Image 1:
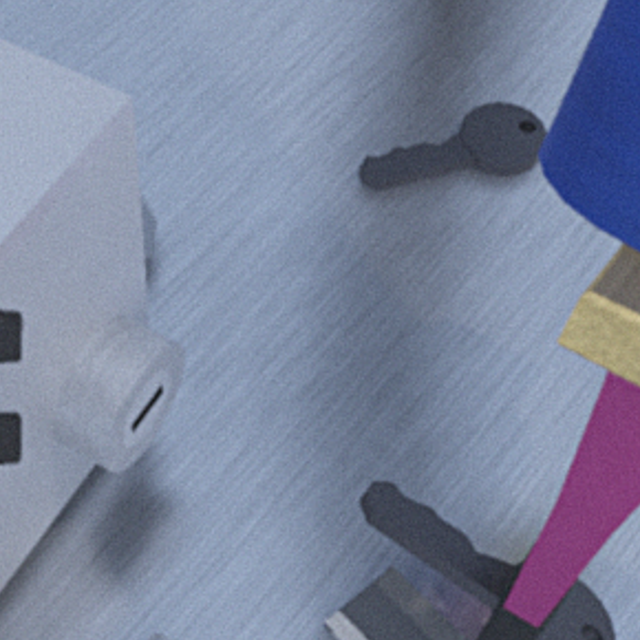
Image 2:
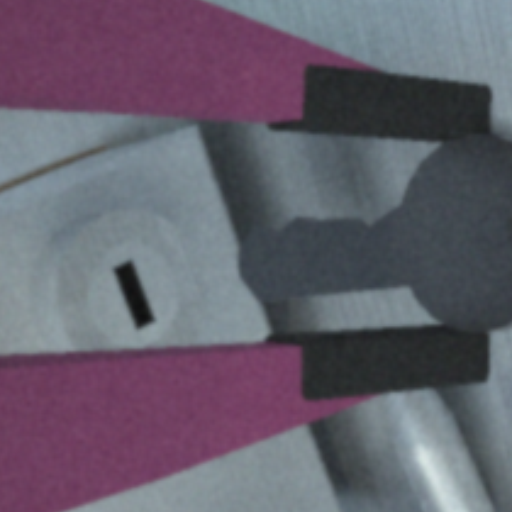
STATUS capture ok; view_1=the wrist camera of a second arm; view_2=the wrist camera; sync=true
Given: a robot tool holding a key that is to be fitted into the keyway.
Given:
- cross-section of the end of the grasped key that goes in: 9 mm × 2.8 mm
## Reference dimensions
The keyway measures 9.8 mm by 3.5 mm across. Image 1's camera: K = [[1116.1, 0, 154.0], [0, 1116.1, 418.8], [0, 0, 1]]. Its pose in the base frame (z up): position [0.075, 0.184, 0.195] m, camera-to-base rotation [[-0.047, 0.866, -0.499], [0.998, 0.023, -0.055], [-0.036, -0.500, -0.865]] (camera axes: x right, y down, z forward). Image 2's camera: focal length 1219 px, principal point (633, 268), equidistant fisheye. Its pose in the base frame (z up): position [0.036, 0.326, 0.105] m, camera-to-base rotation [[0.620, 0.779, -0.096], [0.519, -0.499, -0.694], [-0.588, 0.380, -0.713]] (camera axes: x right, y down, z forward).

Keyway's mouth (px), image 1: (147, 408)
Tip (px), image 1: (364, 491)
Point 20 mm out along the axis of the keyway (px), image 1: (248, 462)
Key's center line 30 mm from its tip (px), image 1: (525, 601)
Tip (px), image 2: (246, 264)
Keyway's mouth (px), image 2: (134, 294)
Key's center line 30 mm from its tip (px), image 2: (446, 238)
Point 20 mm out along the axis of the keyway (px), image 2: (199, 291)
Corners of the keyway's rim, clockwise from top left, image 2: (112, 268), (132, 258), (155, 321), (136, 330)
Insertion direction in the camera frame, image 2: [-0.76, 0.04, 0.65]
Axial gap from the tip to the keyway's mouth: 39 mm
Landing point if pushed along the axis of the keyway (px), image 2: (108, 276)
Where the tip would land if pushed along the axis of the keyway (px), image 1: (159, 382)
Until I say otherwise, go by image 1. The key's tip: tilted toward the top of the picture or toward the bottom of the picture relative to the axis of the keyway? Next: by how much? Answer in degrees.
Up, 7°
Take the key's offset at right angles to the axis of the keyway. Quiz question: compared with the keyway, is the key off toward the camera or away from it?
Toward it
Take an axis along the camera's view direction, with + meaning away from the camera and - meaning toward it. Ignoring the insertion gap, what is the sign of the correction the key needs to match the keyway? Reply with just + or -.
+
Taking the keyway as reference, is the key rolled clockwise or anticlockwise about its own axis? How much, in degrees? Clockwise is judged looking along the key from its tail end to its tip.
Clockwise, 22°
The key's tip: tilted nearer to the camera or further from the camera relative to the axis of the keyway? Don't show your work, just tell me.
Nearer
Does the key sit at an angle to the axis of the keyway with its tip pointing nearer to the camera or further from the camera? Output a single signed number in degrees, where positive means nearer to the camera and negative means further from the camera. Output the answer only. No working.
+9
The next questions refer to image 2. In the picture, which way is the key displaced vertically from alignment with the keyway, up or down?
Up
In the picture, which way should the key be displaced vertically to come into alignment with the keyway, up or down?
Down
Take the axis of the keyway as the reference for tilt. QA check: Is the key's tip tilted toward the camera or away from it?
The tip is tilted 11° toward the camera.
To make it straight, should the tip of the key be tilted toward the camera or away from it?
The tip should be tilted 11° away from the camera.
